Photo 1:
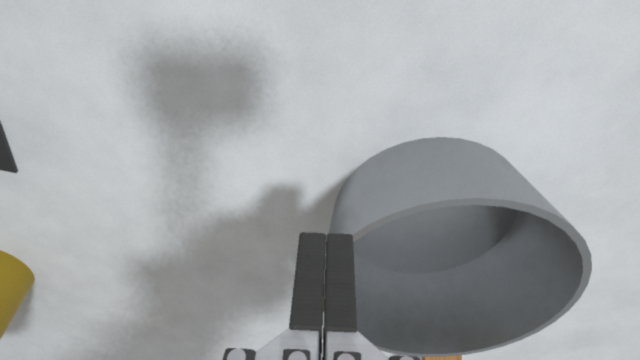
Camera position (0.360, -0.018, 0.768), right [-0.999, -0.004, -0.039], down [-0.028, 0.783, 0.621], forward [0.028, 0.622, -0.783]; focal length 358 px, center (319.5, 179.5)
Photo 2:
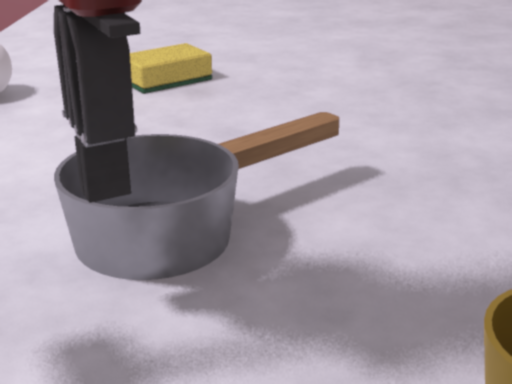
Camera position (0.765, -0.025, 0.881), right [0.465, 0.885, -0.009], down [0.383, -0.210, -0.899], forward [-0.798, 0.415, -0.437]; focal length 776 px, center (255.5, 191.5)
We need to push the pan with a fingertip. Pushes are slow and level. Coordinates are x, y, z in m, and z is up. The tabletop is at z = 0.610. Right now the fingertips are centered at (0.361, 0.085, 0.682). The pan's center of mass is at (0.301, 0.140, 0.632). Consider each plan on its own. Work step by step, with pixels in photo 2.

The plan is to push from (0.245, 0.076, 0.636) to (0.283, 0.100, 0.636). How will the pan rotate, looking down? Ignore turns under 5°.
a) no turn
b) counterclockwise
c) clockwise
Center of mass: (160, 208)
Path: (50, 191) to (97, 204)
Looking along the push, its line passes 0.025 m right of the center of mass.
Pushing on the right turns it counterclockwise.
Answer: b

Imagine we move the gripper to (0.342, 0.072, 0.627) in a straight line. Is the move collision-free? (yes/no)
Path of the gripper's tip: (106, 192) to (85, 264)
Height above the table: 0.072 m to 0.017 m
After 0.019 m, a finger hits the pan at (113, 206).
Answer: no

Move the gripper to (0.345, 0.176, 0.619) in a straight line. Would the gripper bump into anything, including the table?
Path of the gripper's tip: (106, 192) to (235, 238)
Height above the table: 0.072 m to 0.009 m
After 0.031 m, a finger hits the pan at (126, 209).
Answer: Yes

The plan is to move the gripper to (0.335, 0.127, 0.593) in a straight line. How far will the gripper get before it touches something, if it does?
Path of the gripper's tip: (106, 192) to (165, 282)
Height above the table: 0.072 m to -0.017 m
After 0.019 m, a finger hits the pan at (107, 207).
Answer: About 0.019 m
